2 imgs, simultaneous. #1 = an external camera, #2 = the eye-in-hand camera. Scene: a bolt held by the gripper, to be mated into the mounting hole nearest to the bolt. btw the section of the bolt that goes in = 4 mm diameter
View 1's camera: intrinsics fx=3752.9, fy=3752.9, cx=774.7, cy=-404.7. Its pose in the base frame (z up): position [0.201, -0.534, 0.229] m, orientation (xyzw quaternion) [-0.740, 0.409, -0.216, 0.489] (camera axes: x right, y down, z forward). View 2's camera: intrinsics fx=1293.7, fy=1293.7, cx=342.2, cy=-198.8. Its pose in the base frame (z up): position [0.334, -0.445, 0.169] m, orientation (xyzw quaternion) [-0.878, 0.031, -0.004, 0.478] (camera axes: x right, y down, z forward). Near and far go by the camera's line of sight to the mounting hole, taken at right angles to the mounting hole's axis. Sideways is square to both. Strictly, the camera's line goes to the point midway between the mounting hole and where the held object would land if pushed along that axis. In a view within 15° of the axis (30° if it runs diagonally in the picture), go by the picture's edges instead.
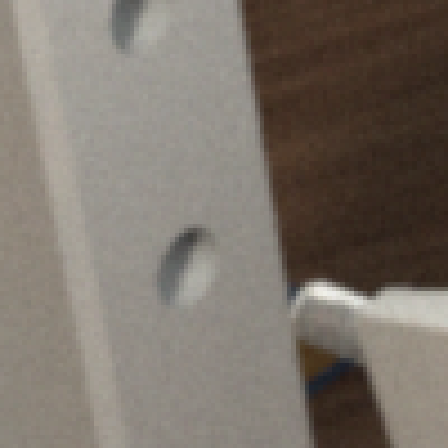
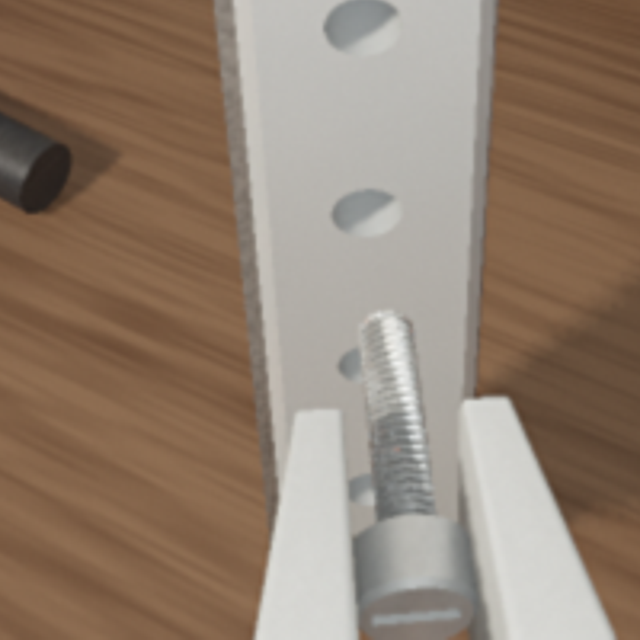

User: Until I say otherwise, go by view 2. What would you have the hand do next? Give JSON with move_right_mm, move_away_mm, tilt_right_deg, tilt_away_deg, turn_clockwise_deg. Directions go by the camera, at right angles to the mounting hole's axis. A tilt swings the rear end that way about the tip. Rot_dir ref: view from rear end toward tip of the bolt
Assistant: {"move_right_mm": -0.6, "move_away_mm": -0.1, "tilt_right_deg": 0, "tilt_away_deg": 0, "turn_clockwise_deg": 0}
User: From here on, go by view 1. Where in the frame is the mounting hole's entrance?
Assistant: [187, 268]
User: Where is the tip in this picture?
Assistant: [309, 309]
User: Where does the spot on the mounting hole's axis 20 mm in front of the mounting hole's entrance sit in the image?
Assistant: [422, 360]
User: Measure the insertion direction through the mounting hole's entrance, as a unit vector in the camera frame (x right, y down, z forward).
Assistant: [-0.82, -0.19, 0.55]
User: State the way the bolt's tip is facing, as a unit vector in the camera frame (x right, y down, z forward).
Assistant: [-0.82, -0.18, 0.54]
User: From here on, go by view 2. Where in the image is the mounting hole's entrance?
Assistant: [366, 213]
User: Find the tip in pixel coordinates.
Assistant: [385, 327]
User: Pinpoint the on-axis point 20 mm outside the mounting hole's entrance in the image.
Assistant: [389, 461]
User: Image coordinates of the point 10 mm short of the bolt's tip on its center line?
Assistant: [400, 462]
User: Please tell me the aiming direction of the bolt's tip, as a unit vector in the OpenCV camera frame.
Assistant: [-0.07, -0.54, 0.84]
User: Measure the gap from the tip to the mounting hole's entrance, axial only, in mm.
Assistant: 10.1
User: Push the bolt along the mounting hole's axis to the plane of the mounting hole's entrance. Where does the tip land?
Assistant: [374, 213]
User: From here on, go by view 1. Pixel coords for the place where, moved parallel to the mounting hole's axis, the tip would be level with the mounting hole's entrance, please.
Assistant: [194, 264]
